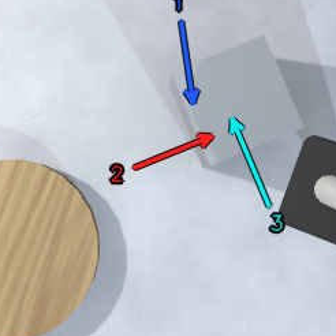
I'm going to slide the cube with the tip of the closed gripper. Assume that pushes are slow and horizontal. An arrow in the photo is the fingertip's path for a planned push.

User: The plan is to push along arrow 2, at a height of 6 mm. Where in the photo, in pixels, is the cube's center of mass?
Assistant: [231, 105]

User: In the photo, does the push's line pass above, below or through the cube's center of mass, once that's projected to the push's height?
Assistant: Below it

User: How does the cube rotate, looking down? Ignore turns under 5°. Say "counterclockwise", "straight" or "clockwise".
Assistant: counterclockwise
